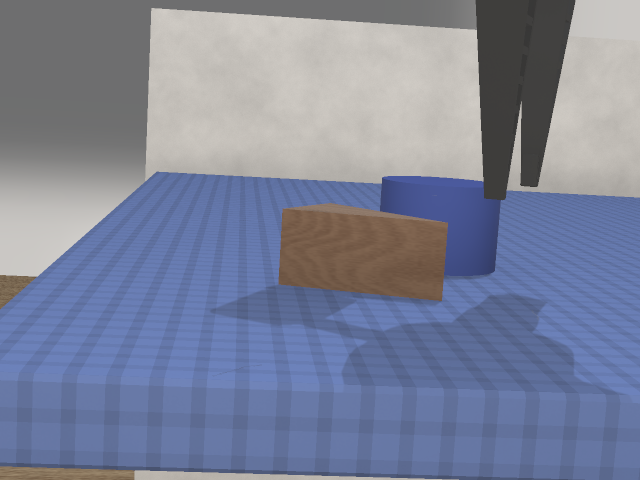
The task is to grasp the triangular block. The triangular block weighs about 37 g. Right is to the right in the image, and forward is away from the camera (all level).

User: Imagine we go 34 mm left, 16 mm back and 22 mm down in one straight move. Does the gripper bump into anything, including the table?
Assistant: No.
